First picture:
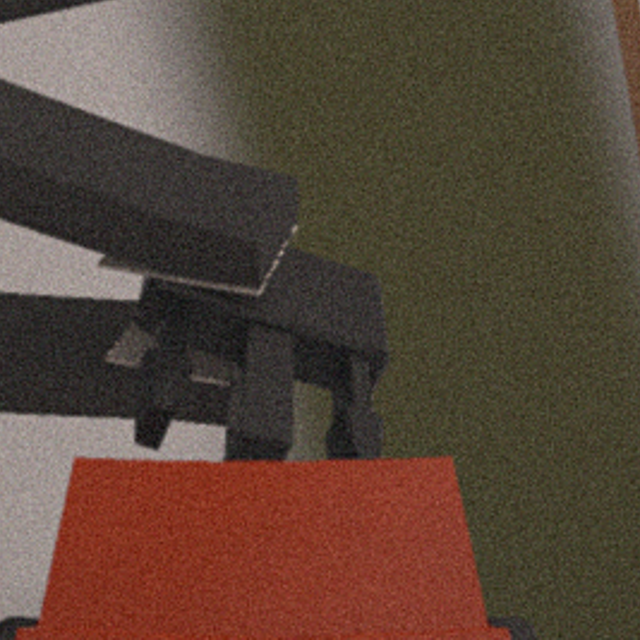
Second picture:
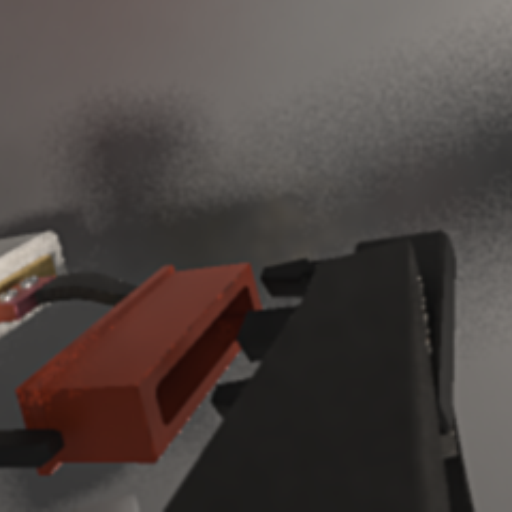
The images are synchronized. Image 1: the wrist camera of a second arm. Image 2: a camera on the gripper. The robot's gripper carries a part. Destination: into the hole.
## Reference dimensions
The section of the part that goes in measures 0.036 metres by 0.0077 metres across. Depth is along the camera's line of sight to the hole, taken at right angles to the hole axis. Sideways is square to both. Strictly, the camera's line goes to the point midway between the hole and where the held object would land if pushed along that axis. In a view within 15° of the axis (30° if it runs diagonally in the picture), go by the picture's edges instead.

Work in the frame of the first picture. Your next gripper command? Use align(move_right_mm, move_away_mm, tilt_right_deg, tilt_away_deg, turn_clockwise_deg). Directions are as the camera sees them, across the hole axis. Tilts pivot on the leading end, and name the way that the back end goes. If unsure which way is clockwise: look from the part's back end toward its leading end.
align(0.7, -2.2, -2, 0, 21)

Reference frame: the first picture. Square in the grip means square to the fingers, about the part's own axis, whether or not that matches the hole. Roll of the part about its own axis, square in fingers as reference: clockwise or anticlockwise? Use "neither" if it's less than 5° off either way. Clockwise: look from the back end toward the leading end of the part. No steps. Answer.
Anticlockwise
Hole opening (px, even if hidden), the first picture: (262, 506)
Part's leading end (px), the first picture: (257, 459)
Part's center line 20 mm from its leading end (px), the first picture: (261, 369)
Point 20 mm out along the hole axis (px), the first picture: (262, 405)
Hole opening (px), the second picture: (211, 346)
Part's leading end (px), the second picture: (247, 336)
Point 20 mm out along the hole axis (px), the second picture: (282, 340)
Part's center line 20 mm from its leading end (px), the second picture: (323, 329)
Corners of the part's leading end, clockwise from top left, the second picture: (264, 265), (276, 286), (225, 423), (209, 401)
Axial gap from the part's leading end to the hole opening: 11 mm
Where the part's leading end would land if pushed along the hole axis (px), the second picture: (207, 339)
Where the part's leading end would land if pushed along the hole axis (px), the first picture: (257, 519)

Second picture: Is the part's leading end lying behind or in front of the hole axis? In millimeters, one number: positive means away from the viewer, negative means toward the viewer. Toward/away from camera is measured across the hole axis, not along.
-2

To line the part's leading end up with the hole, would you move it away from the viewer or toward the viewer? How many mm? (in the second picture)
2 mm away

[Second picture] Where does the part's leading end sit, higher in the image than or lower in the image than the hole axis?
Higher
